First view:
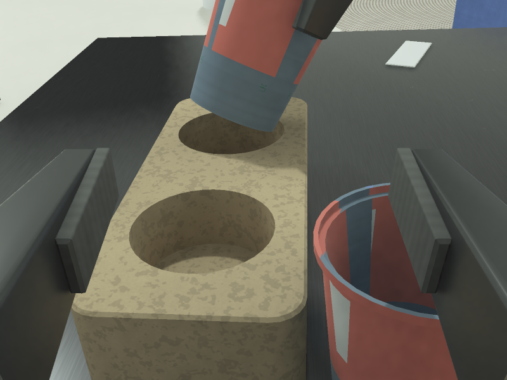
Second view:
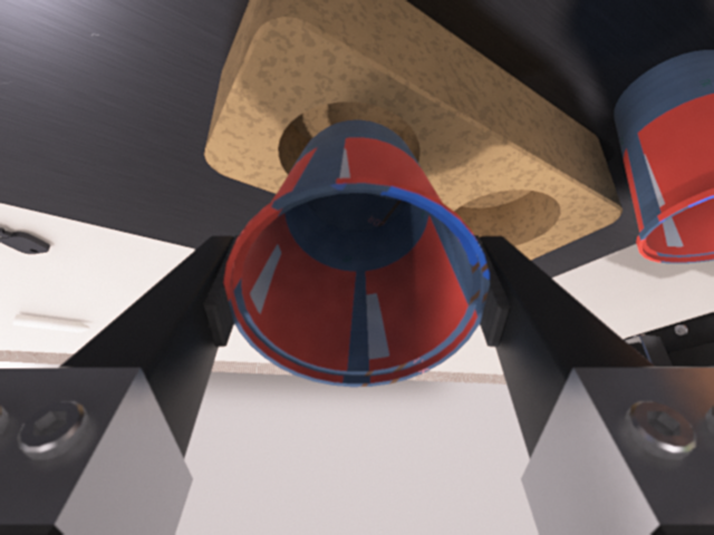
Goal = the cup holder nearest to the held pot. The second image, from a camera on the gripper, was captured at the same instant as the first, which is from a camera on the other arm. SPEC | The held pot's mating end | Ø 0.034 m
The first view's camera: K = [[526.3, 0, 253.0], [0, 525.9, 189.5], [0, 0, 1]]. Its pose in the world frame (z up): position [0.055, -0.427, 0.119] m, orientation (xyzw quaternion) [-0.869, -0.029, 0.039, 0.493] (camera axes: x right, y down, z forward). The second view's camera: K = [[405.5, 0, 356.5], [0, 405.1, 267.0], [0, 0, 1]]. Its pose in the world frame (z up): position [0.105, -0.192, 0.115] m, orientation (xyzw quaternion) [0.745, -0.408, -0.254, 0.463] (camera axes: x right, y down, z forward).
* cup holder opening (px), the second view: (349, 158)

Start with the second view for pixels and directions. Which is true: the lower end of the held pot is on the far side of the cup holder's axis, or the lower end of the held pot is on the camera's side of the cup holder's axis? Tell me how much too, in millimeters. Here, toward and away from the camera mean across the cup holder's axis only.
0.0 mm

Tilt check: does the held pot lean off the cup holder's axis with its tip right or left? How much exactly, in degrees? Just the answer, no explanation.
0°

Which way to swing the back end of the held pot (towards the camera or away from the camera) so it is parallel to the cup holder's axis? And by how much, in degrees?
28° away

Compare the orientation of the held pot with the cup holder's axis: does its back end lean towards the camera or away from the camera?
towards
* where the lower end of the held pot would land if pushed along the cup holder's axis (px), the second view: (356, 158)
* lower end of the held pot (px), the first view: (232, 113)
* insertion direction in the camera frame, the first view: [0.04, 0.86, 0.51]
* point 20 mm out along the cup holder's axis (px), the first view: (228, 81)

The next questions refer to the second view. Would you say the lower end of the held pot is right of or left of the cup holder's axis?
right

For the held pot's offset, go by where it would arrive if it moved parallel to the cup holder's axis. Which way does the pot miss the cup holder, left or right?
right
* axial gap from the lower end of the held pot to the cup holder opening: 8.0 mm
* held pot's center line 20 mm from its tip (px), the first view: (252, 63)
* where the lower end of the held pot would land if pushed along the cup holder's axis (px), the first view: (233, 132)
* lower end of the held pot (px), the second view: (356, 180)
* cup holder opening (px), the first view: (231, 130)
